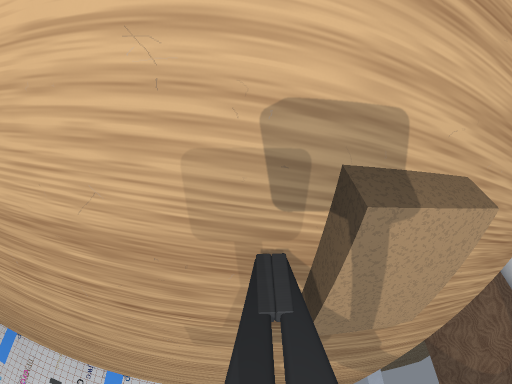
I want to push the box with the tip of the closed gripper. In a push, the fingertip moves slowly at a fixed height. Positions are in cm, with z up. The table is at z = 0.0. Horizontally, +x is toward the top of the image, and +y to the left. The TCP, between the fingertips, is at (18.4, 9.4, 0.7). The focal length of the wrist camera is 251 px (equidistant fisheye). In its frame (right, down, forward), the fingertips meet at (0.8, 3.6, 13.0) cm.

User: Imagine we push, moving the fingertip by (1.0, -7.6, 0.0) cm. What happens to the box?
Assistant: It slides, and turns clockwise by about 25° (seen from above).
